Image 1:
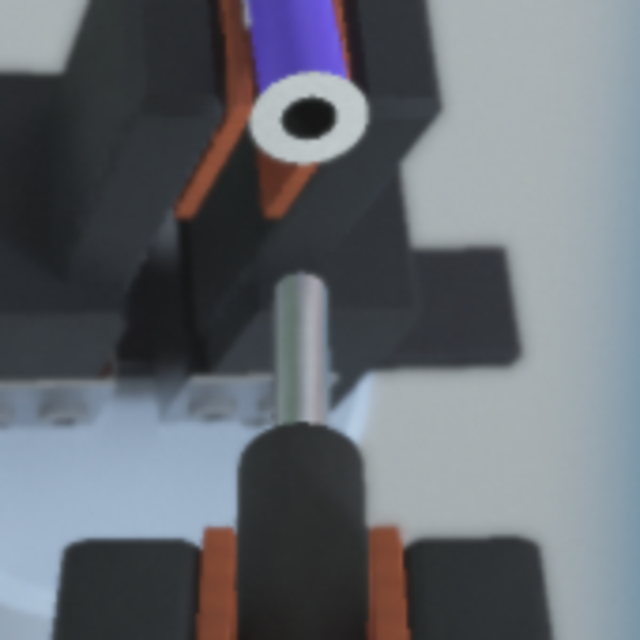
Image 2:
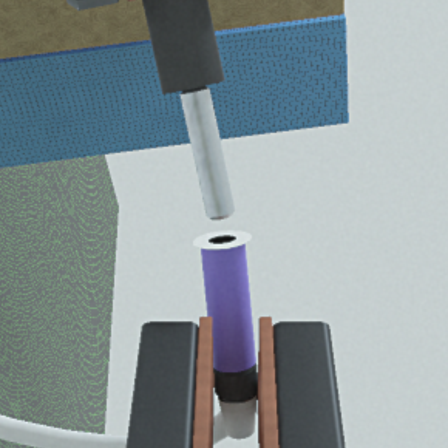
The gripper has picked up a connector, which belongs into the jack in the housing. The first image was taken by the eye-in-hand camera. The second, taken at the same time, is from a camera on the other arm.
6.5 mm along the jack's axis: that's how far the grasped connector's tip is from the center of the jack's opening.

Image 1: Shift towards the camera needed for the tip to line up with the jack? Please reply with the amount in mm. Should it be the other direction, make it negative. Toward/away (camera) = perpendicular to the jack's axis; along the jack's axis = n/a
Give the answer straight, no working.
10.9
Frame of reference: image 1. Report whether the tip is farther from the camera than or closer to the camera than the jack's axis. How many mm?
10.9 mm farther
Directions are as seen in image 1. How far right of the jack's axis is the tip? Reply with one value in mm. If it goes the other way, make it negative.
-2.7
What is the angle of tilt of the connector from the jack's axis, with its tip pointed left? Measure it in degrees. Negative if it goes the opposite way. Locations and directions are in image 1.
-6
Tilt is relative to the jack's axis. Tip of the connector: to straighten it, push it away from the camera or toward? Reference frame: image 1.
Toward
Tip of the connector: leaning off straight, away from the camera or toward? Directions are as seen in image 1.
Away
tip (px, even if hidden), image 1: (300, 288)
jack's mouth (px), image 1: (309, 118)
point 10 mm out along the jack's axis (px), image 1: (325, 210)
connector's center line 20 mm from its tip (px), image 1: (301, 491)
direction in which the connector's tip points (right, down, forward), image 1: [-0.01, -0.51, 0.86]
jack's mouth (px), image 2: (222, 239)
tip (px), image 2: (221, 217)
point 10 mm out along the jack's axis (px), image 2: (215, 174)
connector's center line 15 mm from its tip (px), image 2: (198, 108)
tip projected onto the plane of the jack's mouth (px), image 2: (226, 264)
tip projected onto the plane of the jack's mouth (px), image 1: (291, 228)
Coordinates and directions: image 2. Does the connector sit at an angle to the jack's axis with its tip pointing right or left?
right
